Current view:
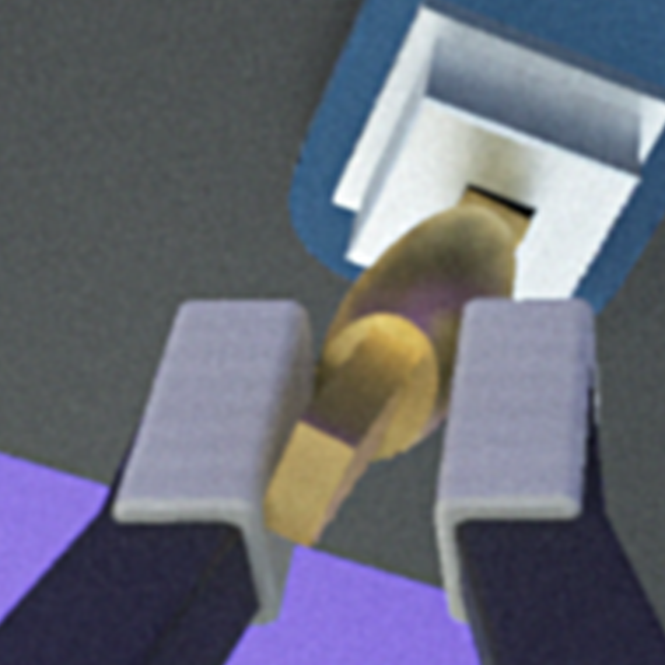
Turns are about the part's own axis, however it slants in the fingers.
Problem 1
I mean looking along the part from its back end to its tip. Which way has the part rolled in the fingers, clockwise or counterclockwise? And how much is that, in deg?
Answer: 27 degrees clockwise

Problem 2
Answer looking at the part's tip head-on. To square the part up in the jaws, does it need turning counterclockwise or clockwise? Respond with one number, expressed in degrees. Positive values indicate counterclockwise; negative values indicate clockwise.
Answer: -27

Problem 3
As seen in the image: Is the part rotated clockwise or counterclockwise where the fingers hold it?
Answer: clockwise

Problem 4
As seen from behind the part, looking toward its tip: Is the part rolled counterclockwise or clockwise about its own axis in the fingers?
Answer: clockwise
